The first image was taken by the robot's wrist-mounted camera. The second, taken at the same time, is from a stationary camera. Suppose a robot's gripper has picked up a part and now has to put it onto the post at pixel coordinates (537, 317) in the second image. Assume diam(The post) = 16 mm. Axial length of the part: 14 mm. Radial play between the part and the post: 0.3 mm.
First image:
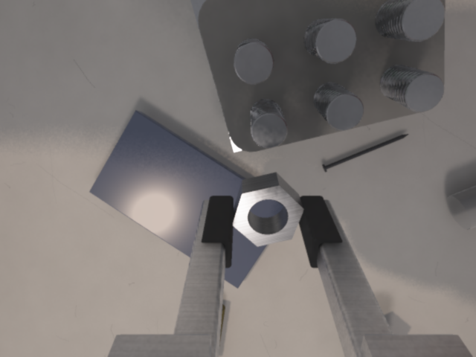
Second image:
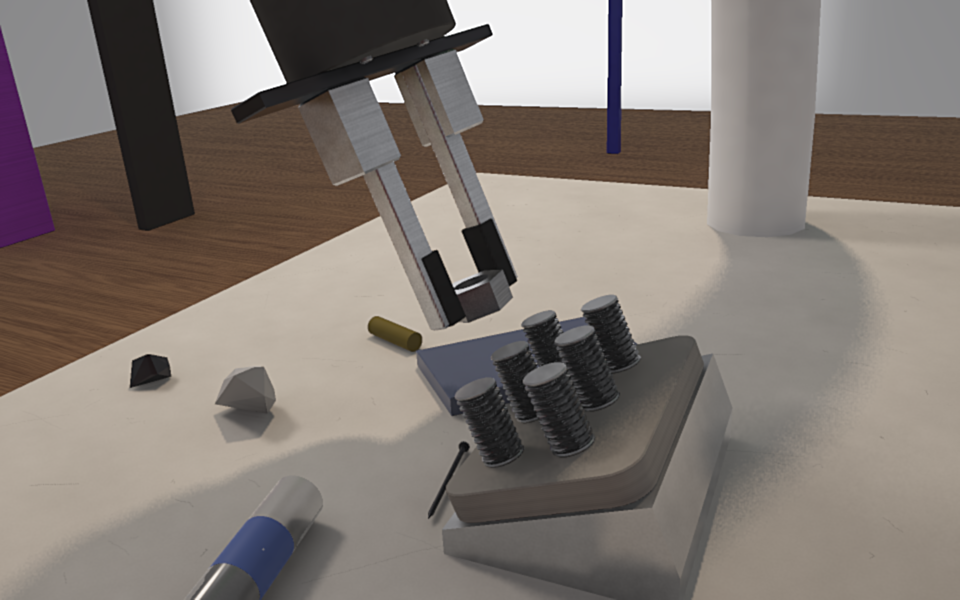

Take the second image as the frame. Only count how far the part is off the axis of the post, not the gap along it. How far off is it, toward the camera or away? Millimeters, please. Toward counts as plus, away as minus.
-21.5 mm
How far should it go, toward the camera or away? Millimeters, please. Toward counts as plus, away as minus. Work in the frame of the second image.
+21.5 mm
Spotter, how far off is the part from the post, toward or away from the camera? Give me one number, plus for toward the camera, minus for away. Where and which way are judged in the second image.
-21.5 mm
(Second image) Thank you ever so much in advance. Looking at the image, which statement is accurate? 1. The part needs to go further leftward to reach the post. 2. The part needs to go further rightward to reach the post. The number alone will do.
2
